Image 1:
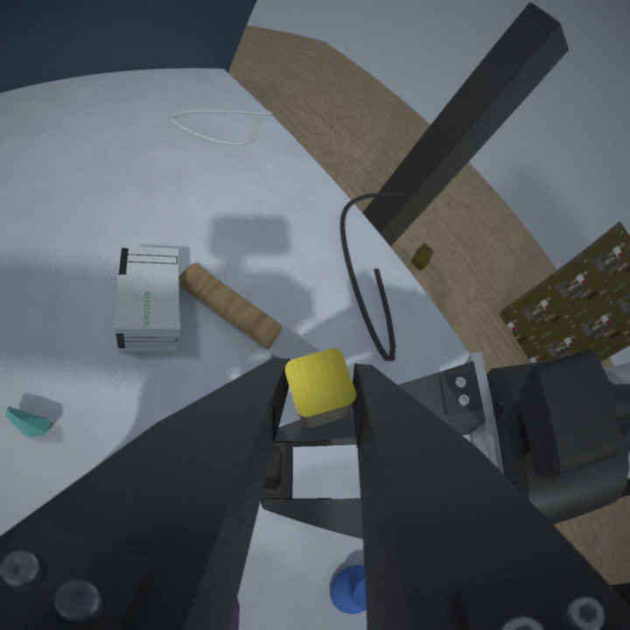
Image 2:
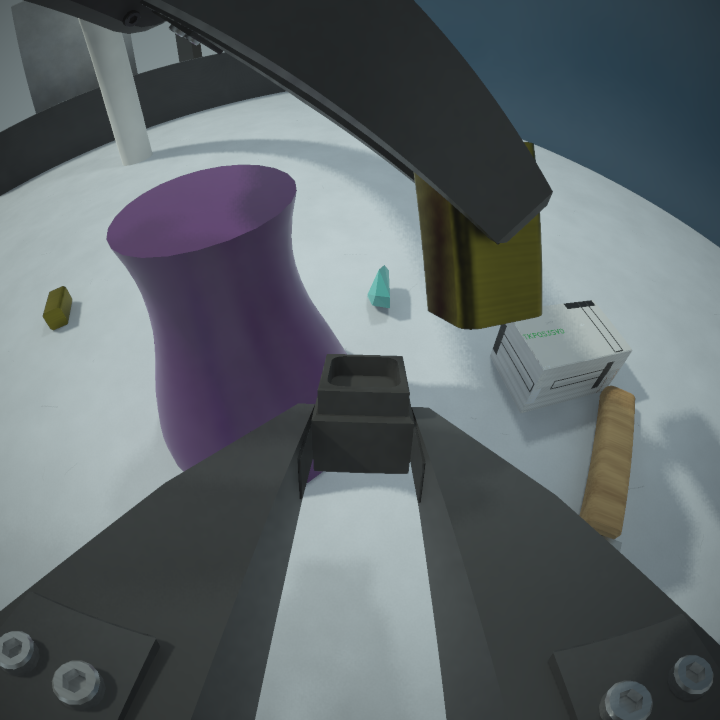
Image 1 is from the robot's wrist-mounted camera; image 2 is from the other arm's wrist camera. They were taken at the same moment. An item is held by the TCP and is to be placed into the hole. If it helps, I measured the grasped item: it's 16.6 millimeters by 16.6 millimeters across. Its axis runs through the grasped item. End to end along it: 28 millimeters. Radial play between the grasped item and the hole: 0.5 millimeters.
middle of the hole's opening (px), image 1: [259, 466]
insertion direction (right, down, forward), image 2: [-0.02, 0.91, 0.41]
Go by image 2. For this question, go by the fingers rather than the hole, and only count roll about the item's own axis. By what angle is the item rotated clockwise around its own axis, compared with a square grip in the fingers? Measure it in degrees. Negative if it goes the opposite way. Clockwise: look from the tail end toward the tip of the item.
-21
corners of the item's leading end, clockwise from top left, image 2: [422, 308], [496, 295], [549, 315], [465, 332]
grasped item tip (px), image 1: [321, 400]
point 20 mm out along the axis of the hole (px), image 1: [250, 459]
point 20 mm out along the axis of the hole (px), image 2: [366, 292]
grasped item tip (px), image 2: [483, 311]
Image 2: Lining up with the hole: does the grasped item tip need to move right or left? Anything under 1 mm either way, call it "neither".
left
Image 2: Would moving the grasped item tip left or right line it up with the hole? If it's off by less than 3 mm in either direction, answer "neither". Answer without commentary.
left
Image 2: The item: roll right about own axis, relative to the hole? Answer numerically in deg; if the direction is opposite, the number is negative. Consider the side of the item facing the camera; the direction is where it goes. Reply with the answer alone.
16
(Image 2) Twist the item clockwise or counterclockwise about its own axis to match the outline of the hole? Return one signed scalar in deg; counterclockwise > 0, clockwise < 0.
-16
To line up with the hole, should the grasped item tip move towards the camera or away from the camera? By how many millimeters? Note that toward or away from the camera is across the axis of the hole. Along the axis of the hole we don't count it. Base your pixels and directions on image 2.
away, 21.3 mm
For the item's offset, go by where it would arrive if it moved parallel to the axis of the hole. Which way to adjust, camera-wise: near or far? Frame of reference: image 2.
Far.
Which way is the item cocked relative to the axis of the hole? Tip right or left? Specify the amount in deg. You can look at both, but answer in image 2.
right, 9°
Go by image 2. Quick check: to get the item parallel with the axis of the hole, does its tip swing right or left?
left
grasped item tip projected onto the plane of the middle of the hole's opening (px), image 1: [320, 418]
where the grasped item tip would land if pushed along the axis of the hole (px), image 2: [465, 424]
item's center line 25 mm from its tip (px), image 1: [320, 384]
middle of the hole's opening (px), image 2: [364, 370]
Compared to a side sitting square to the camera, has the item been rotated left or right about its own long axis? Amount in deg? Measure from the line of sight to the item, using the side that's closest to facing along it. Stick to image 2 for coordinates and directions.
right, 31°
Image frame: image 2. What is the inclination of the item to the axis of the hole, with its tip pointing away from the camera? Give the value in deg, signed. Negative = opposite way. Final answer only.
-1
